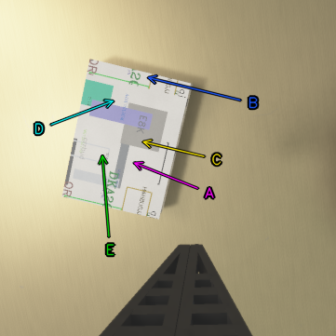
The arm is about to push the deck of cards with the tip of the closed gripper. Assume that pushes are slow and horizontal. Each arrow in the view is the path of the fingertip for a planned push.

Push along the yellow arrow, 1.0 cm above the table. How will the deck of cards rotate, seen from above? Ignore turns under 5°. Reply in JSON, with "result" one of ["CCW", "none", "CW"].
{"result": "none"}
